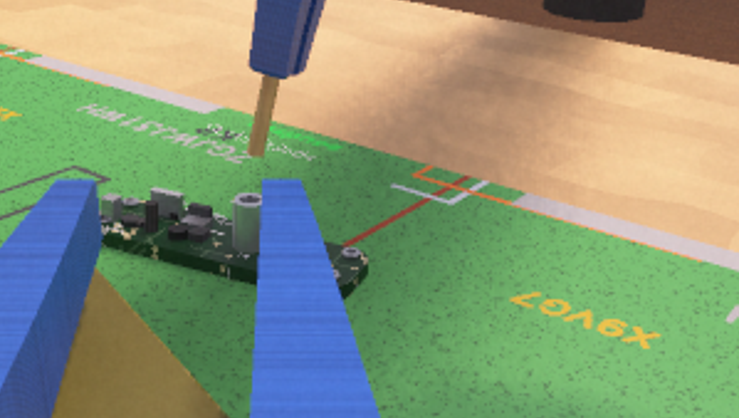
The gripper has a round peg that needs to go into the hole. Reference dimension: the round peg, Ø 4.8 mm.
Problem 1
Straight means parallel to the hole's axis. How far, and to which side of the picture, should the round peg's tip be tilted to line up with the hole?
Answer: 11° to the right

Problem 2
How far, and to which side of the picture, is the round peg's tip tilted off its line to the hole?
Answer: 11° to the left

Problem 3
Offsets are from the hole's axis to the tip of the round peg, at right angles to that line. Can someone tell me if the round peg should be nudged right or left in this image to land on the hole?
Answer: It should be nudged left.

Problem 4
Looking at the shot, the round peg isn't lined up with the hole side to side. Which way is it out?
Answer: Right

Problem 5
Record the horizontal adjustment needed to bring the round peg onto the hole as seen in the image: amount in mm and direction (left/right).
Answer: 1 mm left
